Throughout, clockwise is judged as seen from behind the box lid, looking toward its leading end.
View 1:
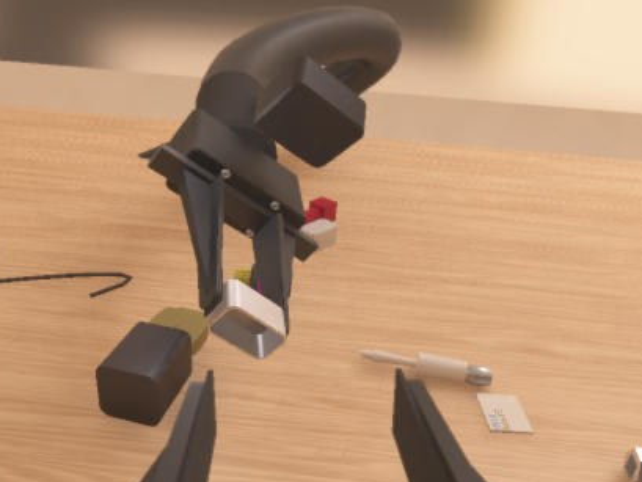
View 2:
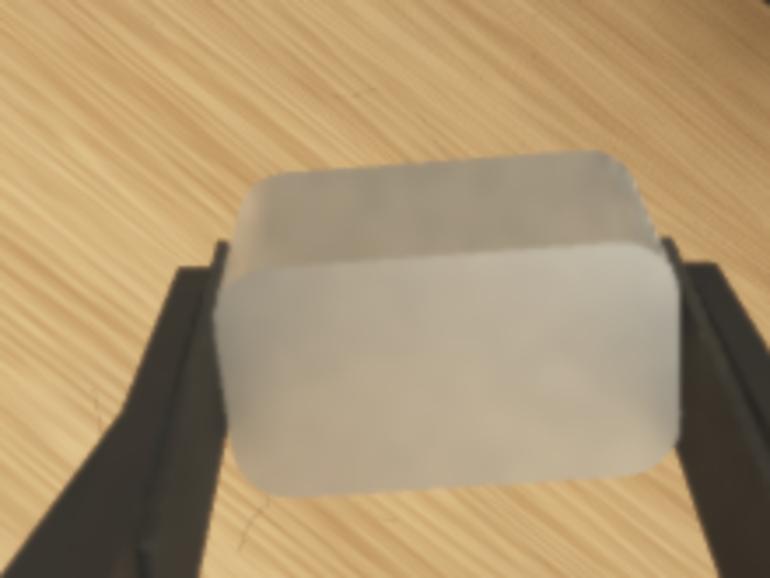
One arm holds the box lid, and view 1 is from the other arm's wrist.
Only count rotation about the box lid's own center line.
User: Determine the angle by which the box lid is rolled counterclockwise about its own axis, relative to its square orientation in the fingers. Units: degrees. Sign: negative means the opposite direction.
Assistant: 4
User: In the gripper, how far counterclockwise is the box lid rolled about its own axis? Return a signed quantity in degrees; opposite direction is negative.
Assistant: 4
